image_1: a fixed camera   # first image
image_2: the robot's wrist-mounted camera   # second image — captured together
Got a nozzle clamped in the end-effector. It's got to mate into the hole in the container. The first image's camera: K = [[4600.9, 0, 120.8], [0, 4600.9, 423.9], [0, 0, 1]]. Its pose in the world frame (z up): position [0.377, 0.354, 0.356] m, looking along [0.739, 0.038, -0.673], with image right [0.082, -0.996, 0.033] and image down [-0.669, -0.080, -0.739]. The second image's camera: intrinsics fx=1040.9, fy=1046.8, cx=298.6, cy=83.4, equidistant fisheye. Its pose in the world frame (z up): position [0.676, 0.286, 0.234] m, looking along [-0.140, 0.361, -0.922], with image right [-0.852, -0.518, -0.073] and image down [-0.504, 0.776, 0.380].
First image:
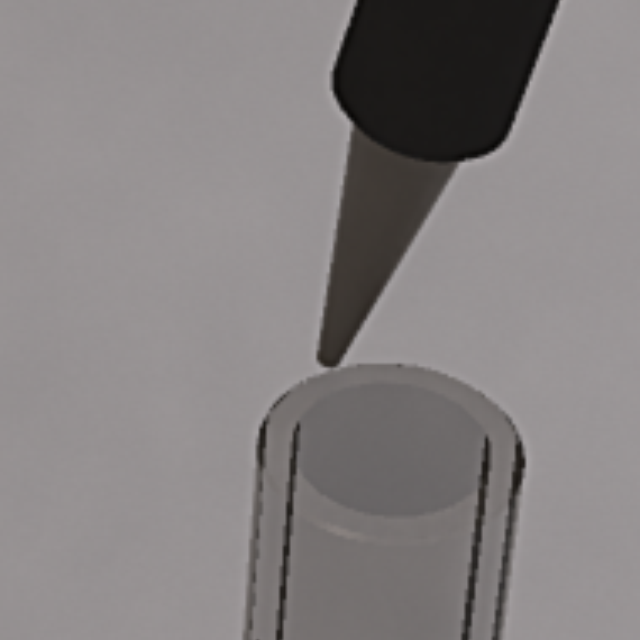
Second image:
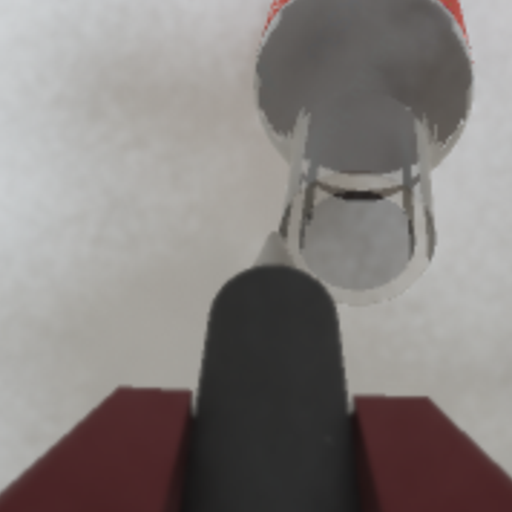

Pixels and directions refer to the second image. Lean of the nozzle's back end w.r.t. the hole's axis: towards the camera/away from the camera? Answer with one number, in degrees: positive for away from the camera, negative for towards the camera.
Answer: -11

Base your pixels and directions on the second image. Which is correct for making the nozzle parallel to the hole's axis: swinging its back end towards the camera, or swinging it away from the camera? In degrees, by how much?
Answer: Away, 11°

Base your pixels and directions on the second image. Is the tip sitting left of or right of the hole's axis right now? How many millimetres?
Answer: Left, 10.8 mm

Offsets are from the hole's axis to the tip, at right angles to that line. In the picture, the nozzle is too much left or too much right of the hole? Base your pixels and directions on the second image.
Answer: Too much left

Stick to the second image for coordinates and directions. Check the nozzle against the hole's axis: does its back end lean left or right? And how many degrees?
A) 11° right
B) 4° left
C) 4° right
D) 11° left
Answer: C
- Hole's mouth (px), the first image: (391, 448)
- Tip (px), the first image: (328, 359)
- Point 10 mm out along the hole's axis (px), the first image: (401, 351)
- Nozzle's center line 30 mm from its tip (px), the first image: (434, 65)
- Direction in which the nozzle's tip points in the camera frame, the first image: [-0.23, 0.72, 0.65]
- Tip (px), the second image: (274, 238)
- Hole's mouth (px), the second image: (356, 241)
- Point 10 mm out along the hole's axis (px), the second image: (354, 283)
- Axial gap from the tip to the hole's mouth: 0.3 mm
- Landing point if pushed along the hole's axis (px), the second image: (275, 237)
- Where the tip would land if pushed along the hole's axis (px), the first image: (327, 363)

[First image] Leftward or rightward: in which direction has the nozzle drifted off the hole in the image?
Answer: Leftward

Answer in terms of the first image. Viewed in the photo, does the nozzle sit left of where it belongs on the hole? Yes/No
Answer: Yes
